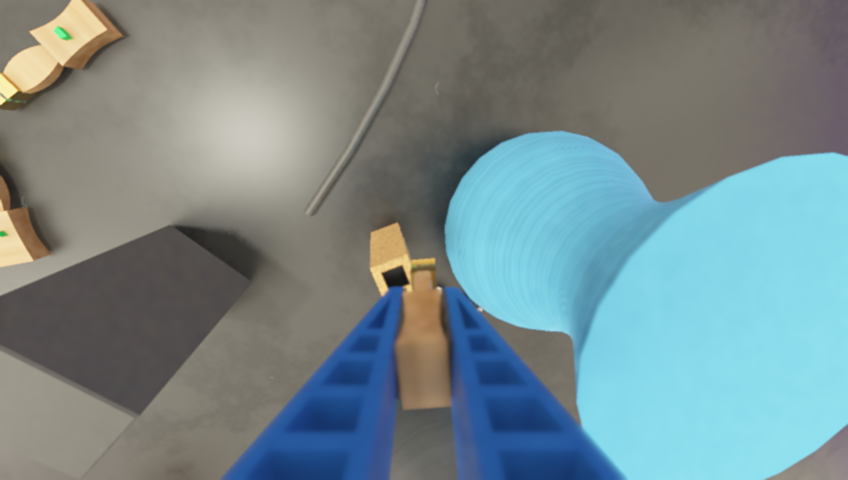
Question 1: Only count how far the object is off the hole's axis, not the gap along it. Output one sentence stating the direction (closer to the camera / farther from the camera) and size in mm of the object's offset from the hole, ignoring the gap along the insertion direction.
The object is 6.1 mm closer to the camera.

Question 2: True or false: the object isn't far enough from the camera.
True

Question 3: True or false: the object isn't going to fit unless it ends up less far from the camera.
False

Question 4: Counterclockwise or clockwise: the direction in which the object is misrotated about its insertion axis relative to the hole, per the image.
clockwise

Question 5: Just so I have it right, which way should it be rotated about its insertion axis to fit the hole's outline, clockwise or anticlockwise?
Anticlockwise

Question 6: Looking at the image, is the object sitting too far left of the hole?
No

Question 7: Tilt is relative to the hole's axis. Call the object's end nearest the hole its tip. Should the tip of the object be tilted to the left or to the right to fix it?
The tip should be tilted to the left.

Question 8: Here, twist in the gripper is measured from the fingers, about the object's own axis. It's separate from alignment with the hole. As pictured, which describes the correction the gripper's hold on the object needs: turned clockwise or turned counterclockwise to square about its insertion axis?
It needs to be turned clockwise.

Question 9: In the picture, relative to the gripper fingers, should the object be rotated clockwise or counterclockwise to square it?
It should be rotated clockwise.

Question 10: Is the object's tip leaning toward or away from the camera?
It's leaning away from the camera.

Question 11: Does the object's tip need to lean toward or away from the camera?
It needs to lean toward the camera.

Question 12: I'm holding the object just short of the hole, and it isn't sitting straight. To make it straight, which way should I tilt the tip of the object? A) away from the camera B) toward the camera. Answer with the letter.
B
